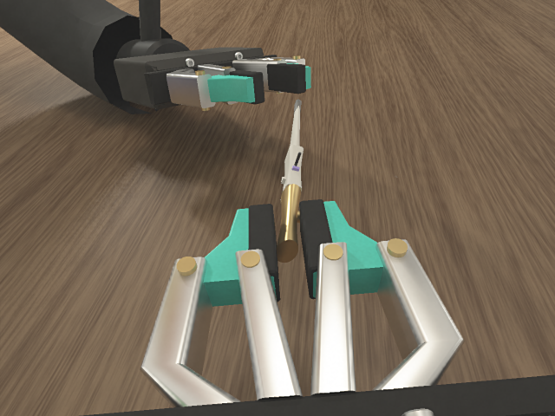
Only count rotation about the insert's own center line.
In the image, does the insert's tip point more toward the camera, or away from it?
away
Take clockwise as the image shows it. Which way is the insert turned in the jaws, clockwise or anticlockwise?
clockwise
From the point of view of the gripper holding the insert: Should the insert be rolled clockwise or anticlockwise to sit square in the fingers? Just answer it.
anticlockwise
